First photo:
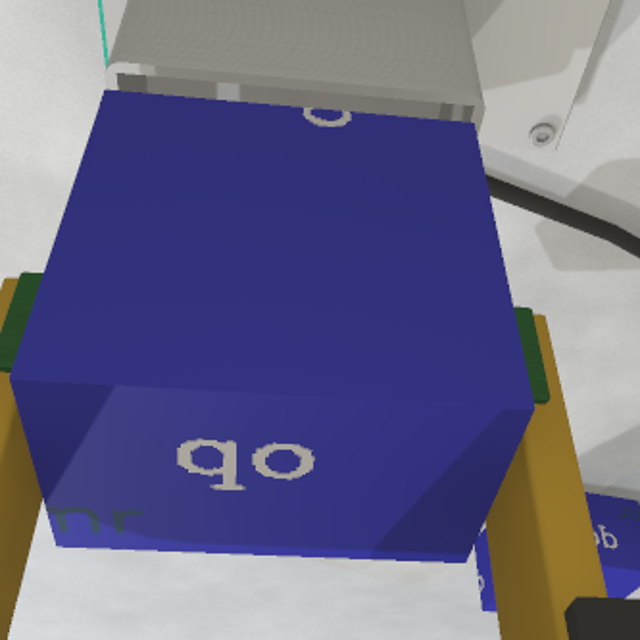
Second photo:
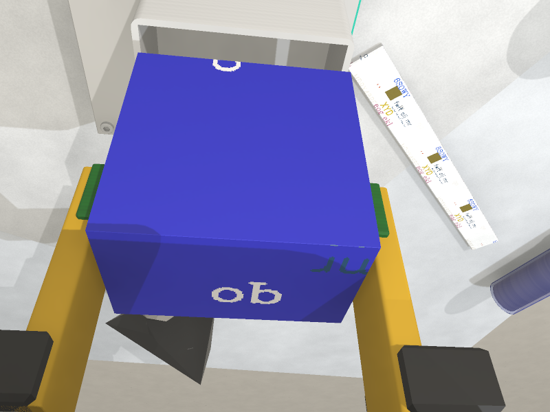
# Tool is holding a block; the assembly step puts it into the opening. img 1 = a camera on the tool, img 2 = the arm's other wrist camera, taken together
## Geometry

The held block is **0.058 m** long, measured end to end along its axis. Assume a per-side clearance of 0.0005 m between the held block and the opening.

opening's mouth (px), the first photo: (291, 179)
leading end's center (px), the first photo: (286, 198)
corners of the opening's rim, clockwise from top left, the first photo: (116, 72), (474, 105), (432, 265), (134, 243)
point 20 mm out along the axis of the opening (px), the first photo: (288, 257)
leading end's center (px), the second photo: (242, 113)
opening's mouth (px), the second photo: (241, 90)
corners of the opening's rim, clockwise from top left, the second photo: (137, 24), (348, 45), (323, 142), (149, 128)
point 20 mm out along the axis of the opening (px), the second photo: (238, 133)
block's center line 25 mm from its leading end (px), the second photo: (239, 175)
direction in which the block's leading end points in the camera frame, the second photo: [-0.01, -0.79, 0.62]
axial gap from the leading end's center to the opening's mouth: 8 mm
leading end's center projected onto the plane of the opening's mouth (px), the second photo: (243, 96)
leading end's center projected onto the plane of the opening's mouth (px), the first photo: (288, 169)

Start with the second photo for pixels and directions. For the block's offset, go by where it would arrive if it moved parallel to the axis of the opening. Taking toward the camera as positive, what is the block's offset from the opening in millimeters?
-2 mm

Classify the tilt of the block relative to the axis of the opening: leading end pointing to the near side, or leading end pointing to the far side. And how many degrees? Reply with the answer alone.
near side, 2.1°

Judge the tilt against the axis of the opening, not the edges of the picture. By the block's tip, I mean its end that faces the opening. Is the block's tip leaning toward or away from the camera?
It's leaning toward the camera.

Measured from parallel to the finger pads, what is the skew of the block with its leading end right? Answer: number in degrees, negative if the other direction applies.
0.0
